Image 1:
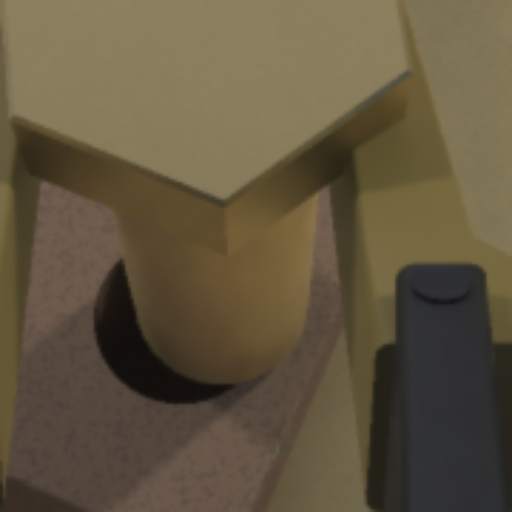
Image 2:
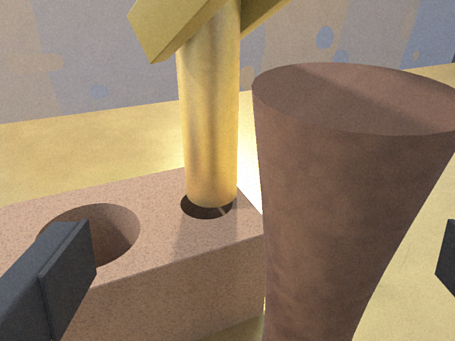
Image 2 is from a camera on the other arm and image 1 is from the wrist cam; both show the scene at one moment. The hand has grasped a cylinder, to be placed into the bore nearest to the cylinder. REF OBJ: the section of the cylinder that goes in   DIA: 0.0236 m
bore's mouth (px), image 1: (180, 318)
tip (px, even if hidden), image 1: (222, 302)
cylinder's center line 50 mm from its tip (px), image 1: (213, 190)
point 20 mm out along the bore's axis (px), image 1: (180, 277)
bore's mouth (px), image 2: (206, 202)
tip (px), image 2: (211, 194)
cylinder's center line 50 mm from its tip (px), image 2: (208, 93)
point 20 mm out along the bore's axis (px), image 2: (205, 165)
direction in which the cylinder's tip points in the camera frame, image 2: [0.00, 0.83, 0.56]
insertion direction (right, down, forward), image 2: [-0.01, 0.85, 0.52]
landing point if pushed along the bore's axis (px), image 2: (211, 195)
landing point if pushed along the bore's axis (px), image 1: (222, 303)
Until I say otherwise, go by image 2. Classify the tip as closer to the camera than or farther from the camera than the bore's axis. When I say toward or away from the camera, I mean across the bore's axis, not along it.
farther
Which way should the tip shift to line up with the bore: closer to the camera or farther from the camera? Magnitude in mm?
closer, 6 mm
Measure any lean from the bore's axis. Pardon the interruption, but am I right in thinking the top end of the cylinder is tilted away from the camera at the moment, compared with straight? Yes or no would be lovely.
No
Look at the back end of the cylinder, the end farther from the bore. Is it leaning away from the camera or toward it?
Toward it
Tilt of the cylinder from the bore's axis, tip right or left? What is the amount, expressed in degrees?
right, 1°
